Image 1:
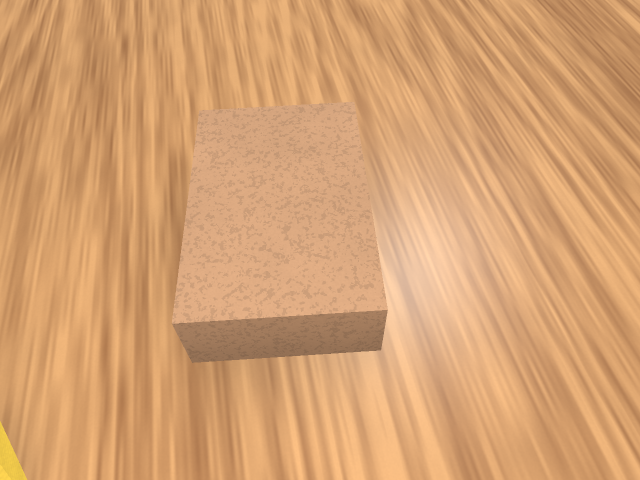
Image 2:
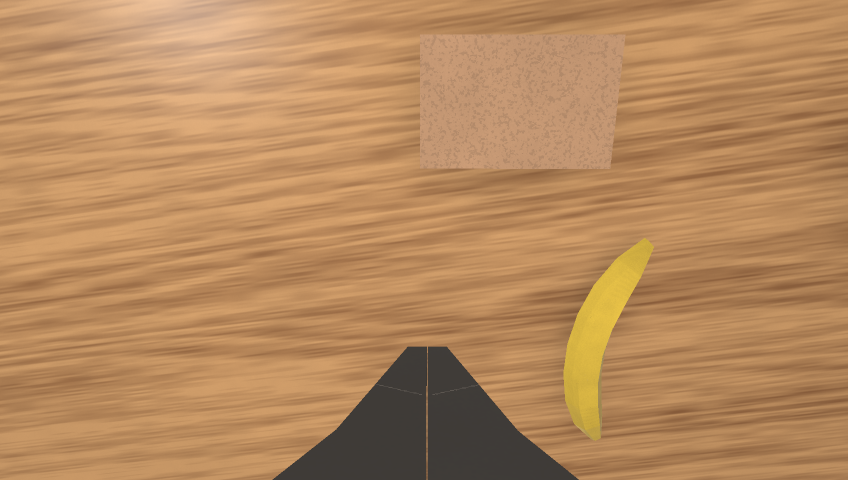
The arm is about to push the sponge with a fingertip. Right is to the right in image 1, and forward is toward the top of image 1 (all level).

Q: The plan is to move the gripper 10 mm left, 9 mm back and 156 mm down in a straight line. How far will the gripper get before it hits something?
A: All the way
